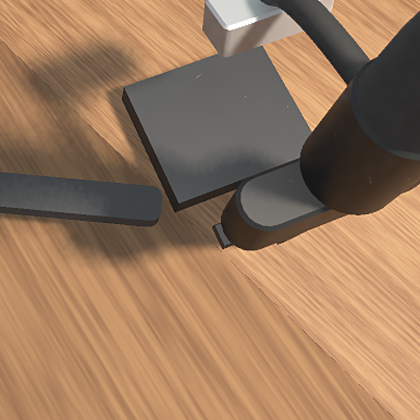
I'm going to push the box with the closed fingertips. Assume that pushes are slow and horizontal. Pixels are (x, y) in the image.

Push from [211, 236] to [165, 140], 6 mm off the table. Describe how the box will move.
It slides, and turns clockwise by about 30° (seen from above).

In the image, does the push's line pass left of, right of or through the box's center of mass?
Left of it

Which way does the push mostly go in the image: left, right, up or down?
up
